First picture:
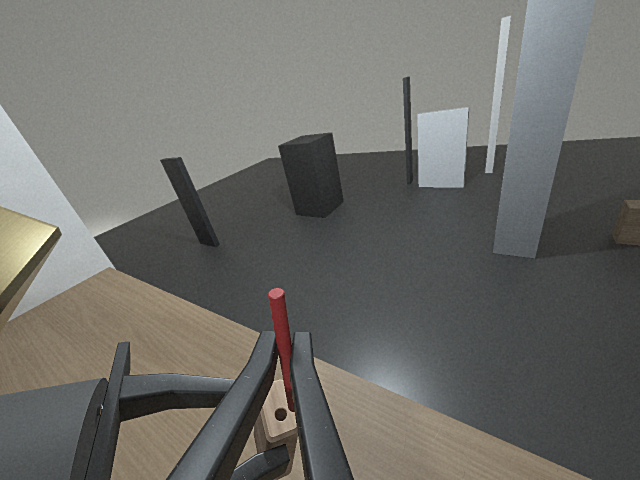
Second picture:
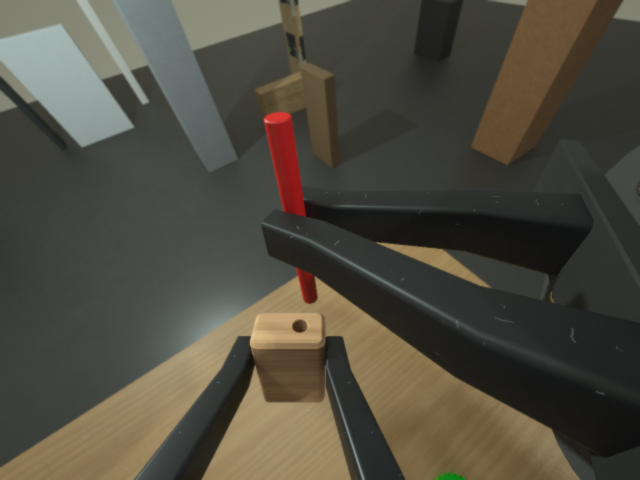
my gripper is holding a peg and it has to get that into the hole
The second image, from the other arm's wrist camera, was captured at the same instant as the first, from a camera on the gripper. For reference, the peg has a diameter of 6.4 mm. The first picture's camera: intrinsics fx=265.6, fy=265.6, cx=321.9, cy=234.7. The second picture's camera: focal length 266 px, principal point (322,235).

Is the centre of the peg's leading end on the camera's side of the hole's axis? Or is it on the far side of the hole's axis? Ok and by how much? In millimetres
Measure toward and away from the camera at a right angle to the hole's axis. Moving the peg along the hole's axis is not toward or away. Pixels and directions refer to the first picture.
2 mm to the camera's side
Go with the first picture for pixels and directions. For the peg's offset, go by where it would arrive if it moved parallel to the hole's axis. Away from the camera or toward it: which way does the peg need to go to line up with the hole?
away
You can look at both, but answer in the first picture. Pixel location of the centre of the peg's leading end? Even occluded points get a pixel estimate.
(294,406)
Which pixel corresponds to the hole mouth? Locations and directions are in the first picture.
(280,414)
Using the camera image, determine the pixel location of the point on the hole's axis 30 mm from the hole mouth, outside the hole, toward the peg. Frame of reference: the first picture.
(285,379)
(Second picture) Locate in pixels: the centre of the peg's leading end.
(310,297)
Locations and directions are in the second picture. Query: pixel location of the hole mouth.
(300,325)
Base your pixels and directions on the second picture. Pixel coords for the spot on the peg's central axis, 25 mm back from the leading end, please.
(303,259)
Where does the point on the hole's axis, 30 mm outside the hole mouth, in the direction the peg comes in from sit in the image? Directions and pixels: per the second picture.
(296,274)
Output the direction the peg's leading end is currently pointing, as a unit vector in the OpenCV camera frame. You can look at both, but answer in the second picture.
[0.07, 0.72, 0.69]
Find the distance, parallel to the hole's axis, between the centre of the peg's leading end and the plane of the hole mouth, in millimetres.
12 mm
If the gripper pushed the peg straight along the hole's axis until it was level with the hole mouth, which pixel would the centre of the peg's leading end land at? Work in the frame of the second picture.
(311,316)
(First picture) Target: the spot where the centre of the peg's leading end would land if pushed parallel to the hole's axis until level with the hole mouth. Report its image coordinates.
(292,419)
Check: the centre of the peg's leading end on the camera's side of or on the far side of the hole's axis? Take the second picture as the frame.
far side
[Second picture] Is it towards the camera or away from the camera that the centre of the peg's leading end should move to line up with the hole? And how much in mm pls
4 mm towards
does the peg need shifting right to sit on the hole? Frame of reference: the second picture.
no
